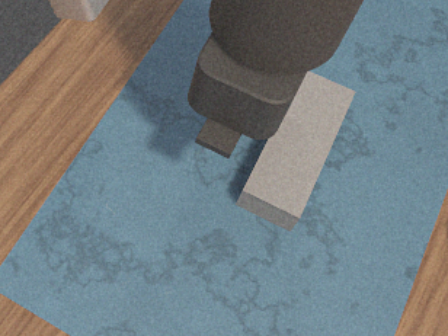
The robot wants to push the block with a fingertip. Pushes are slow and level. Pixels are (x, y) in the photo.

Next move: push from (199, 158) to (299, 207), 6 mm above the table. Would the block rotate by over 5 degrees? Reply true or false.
true
